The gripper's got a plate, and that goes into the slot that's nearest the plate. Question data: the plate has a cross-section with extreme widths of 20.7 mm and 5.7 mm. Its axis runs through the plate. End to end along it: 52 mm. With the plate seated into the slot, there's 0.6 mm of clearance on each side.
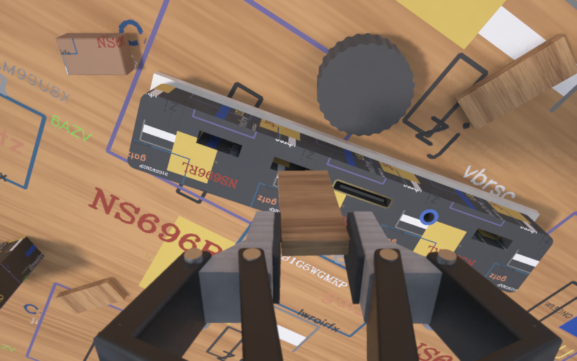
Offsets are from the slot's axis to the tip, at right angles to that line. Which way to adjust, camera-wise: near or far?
Far.
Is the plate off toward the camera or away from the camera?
toward the camera
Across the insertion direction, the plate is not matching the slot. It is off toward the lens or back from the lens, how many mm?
Toward the lens, 10 mm.
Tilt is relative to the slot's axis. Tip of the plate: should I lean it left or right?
Right.
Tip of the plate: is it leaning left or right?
Left.
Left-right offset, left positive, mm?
-4 mm
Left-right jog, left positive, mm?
4 mm
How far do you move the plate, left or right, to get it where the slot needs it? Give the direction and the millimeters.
4 mm left
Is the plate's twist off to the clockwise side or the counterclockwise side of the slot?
counterclockwise
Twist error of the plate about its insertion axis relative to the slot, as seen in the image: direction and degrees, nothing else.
counterclockwise 20°
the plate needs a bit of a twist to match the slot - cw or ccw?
cw
